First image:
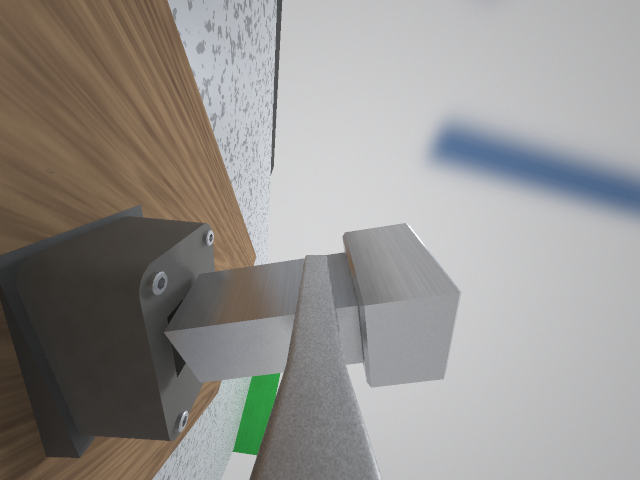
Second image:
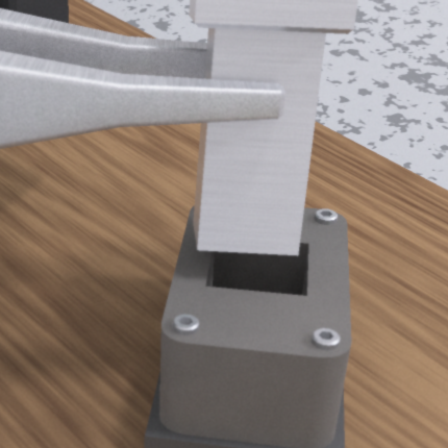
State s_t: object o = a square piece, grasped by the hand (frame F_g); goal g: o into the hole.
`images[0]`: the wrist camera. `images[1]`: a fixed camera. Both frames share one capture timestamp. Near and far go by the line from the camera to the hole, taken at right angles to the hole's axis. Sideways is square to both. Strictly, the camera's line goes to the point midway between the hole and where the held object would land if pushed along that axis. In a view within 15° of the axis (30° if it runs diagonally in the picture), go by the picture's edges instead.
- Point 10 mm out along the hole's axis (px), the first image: (221, 324)
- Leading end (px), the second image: (242, 238)
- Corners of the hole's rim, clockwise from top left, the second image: (215, 235), (308, 243), (307, 296), (205, 286)
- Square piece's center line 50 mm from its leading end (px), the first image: (356, 303)

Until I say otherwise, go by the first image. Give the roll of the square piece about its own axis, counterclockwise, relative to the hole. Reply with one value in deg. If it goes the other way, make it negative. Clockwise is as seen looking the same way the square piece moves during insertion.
+8

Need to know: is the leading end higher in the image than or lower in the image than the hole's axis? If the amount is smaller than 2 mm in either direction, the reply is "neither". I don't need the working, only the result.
neither

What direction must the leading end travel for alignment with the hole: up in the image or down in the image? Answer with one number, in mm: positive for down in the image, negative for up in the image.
-0.9
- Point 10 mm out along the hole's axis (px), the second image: (262, 228)
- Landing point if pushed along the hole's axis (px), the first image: (183, 324)
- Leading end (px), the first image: (199, 325)
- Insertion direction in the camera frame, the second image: [0.02, 0.81, 0.59]
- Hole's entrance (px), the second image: (258, 264)
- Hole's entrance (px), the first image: (191, 321)
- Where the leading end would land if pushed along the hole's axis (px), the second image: (241, 255)

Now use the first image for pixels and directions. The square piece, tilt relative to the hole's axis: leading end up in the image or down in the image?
Down

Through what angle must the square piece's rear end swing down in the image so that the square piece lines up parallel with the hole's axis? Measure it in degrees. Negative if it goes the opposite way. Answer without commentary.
+11
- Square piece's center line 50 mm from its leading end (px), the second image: (264, 22)

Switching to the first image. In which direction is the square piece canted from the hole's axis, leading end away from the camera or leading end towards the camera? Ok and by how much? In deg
Away, 10°

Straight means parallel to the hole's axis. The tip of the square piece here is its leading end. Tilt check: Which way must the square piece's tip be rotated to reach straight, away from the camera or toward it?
The tip must be rotated 10° toward the camera.
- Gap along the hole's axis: 5.0 mm

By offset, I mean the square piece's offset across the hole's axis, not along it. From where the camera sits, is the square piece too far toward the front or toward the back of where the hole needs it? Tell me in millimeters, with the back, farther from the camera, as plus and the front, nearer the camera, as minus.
-5.3 mm

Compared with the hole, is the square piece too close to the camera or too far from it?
Too close
